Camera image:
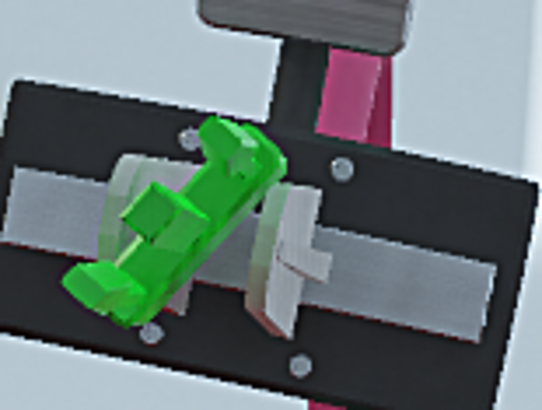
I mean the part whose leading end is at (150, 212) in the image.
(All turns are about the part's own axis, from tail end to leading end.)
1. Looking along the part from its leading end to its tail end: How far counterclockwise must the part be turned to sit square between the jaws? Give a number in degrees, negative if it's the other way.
+31
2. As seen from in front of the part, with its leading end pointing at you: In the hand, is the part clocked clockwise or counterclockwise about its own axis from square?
Clockwise
